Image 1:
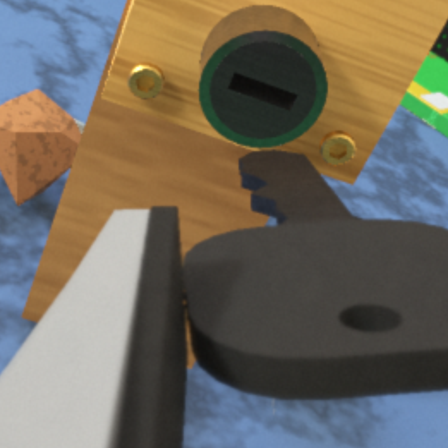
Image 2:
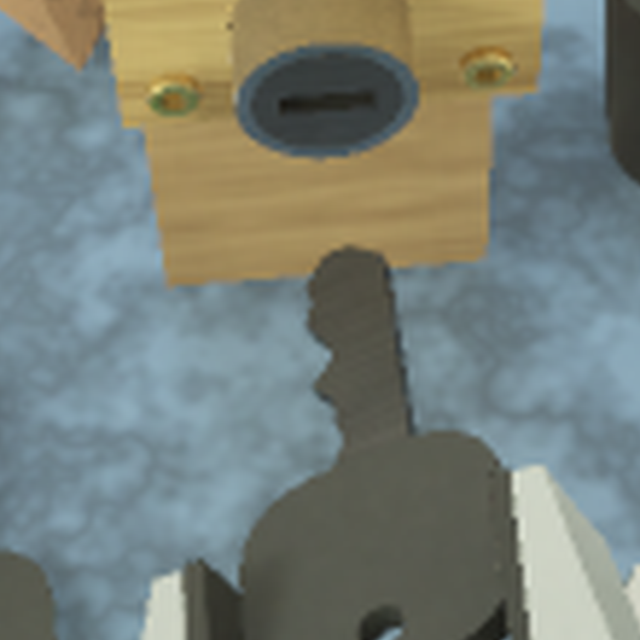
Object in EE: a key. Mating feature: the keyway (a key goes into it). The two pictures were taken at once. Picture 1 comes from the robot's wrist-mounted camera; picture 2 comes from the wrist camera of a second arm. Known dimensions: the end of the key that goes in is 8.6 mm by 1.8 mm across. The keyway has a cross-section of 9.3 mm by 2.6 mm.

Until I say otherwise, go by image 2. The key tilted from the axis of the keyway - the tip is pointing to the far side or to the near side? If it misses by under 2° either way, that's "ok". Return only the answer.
Far side

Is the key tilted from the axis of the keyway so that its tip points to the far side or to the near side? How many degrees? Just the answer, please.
16° to the far side

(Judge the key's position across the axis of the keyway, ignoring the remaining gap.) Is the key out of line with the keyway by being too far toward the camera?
No

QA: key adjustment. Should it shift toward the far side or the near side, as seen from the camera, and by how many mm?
Near side, 0.7 mm

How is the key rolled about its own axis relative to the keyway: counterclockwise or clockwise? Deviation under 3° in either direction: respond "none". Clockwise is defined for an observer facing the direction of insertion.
Counterclockwise
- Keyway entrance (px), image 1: [262, 91]
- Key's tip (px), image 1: [263, 157]
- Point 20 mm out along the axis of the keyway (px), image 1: [269, 164]
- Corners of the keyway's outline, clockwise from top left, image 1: [234, 72], [298, 94], [290, 110], [227, 88]
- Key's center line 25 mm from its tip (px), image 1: [305, 229]
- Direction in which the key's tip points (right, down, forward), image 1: [-0.04, -0.30, 0.95]
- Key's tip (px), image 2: [340, 257]
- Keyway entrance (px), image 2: [327, 102]
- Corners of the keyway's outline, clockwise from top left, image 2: [277, 97], [376, 89], [376, 106], [278, 114]
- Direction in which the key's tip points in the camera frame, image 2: [-0.09, -0.61, 0.79]
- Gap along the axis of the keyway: 17.4 mm
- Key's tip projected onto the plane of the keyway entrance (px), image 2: [324, 107]
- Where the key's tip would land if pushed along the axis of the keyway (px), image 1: [258, 95]
